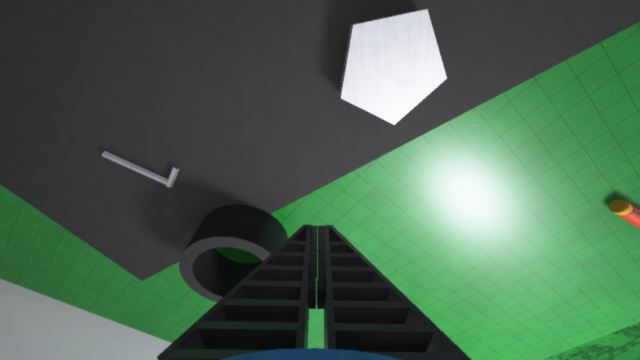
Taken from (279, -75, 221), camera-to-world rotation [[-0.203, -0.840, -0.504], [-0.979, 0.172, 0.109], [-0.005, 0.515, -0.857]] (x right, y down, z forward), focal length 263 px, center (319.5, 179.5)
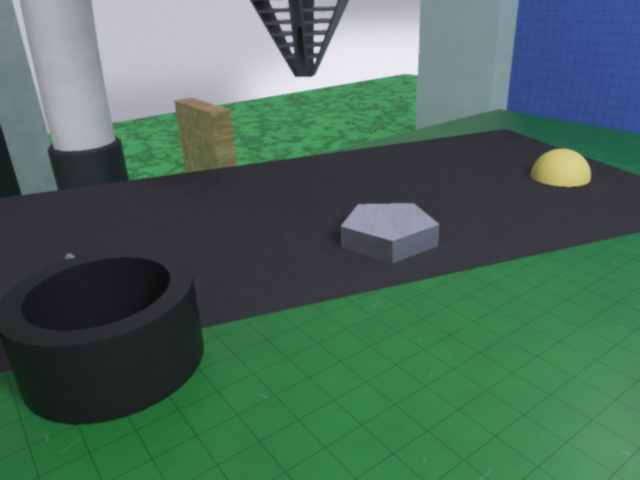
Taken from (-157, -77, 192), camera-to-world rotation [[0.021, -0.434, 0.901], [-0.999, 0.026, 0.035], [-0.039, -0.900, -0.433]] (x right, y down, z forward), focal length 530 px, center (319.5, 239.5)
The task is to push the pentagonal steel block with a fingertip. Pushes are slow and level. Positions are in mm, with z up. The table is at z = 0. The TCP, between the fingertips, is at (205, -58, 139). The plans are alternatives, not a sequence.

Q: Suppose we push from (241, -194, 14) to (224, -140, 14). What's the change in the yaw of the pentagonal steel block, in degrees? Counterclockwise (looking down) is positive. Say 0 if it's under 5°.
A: -22

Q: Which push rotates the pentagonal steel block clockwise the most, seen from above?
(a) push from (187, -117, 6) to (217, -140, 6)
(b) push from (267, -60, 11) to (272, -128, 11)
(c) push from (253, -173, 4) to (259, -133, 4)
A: (b)

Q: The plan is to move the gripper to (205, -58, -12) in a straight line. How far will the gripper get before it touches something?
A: About 140 mm

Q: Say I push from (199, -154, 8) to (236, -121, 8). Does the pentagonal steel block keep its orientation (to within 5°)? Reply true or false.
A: true

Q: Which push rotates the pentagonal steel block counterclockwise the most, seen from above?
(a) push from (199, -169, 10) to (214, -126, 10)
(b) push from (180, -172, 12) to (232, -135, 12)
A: (b)

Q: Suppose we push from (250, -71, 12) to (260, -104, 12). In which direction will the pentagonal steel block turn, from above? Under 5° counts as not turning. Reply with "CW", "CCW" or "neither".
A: CW

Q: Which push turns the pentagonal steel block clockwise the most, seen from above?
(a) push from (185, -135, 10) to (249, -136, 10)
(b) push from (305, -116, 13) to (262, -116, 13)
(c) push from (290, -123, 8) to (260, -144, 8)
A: (c)

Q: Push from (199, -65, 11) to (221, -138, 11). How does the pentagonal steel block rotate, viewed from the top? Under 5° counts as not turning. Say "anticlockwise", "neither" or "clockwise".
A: anticlockwise
